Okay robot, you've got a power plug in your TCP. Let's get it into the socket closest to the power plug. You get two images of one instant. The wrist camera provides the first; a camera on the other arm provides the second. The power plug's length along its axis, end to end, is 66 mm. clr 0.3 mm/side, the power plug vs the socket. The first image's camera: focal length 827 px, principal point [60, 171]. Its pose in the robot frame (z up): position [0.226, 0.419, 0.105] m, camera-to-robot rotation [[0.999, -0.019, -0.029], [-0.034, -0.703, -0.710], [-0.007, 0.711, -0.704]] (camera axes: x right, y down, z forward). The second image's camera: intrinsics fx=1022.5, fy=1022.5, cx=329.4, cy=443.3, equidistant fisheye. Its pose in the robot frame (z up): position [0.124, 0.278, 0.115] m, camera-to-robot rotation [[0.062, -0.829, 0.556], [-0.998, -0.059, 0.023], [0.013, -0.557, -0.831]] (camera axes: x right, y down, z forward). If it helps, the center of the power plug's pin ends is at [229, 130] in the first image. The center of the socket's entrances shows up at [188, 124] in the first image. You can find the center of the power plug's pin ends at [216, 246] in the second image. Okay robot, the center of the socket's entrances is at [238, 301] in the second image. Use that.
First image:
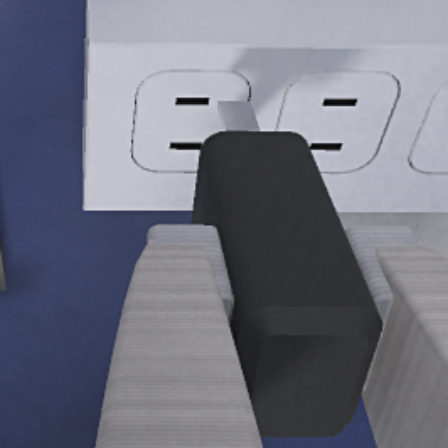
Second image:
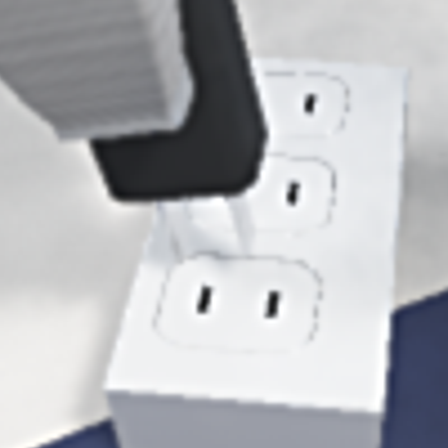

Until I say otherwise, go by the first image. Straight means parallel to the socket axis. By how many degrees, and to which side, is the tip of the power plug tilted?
2.2° to the left
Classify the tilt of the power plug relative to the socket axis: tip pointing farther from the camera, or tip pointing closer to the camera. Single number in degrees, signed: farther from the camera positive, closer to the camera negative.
9.4
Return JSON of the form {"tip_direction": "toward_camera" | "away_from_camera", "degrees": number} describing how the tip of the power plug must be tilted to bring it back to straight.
{"tip_direction": "toward_camera", "degrees": 9.4}
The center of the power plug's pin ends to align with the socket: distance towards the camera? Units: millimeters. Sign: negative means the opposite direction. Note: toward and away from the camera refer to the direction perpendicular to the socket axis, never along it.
-2.8
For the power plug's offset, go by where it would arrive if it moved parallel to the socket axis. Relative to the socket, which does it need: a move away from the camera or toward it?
away
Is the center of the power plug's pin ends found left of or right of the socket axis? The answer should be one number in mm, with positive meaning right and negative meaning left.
8.0
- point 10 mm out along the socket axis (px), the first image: [193, 157]
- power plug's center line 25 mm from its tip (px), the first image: [251, 207]
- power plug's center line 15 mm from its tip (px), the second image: [196, 185]
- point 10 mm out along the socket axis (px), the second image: [235, 264]
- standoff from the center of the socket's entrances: 7.1 mm
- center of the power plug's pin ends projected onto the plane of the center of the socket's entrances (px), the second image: [219, 272]
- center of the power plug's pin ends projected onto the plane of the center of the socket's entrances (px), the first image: [225, 107]
